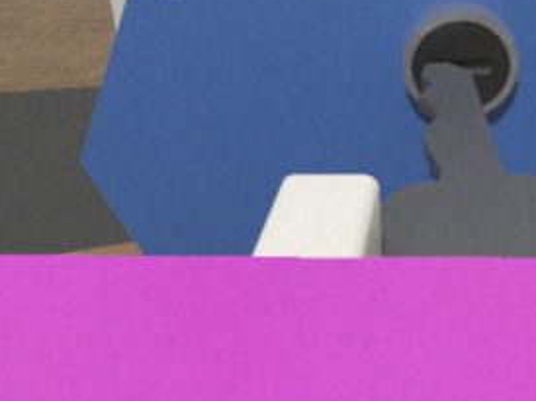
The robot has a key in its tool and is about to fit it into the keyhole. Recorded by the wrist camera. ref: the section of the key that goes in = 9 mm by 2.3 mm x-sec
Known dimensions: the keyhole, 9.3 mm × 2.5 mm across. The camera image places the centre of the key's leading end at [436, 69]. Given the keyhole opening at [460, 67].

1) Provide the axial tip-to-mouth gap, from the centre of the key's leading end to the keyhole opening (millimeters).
3.9 mm
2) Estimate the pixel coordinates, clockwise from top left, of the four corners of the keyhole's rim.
[429, 60], [491, 58], [491, 73], [430, 75]
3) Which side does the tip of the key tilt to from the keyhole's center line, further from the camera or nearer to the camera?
nearer
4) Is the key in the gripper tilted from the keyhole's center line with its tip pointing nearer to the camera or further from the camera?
nearer
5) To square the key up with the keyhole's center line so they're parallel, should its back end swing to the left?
yes
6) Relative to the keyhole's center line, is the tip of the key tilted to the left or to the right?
left
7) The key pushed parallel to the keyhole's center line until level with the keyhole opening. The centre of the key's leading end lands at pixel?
[435, 59]
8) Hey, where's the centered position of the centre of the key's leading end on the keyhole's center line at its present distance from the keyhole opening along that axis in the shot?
[462, 77]
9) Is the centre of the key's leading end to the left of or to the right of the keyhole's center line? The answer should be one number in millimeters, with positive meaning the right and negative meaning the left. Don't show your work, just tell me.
-3.6
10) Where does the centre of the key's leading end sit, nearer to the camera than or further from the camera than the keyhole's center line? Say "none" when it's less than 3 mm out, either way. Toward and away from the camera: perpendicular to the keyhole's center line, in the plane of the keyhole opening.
none
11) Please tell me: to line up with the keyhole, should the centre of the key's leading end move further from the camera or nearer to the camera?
further
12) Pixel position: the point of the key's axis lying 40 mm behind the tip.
[483, 234]
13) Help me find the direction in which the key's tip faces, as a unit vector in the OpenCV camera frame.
[-0.16, -0.53, 0.83]
